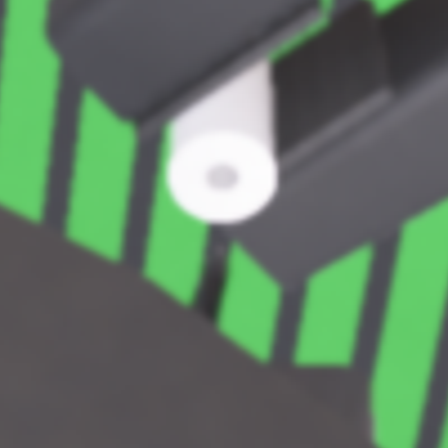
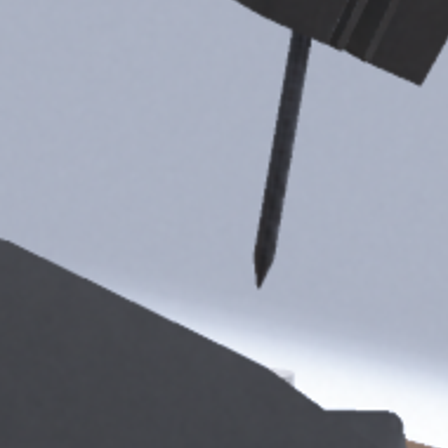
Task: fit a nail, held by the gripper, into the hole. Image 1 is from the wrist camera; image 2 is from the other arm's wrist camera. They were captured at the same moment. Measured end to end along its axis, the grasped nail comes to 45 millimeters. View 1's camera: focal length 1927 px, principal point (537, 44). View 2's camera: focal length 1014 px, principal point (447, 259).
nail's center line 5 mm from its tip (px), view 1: (210, 286)
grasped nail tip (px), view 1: (222, 246)
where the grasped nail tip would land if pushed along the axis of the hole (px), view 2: (257, 373)
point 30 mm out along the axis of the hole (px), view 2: (260, 72)
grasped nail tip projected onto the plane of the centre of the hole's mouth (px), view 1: (222, 177)
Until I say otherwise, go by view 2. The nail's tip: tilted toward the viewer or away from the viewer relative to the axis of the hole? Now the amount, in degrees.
toward, 3.0°
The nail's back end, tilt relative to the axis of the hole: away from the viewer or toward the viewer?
away
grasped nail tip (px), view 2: (258, 289)
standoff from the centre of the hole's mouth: 8.5 mm
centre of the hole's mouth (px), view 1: (222, 177)
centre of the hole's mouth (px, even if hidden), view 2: (257, 373)
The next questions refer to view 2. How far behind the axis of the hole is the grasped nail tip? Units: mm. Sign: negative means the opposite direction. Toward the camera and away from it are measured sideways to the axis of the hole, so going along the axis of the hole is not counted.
0.0
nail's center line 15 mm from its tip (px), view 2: (283, 141)
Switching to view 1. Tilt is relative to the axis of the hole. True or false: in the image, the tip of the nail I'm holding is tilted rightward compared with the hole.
True
